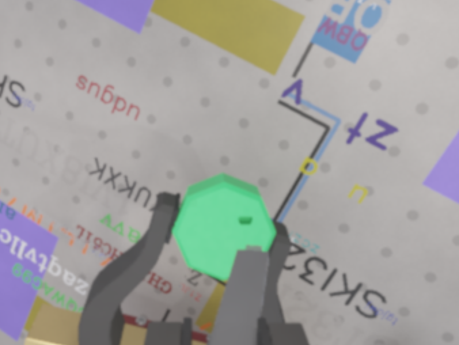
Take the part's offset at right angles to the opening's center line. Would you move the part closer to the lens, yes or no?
No

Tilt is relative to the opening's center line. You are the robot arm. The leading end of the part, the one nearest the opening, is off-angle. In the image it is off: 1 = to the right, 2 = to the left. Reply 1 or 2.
1

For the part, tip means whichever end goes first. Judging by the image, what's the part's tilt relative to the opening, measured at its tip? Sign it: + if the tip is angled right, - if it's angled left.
10°
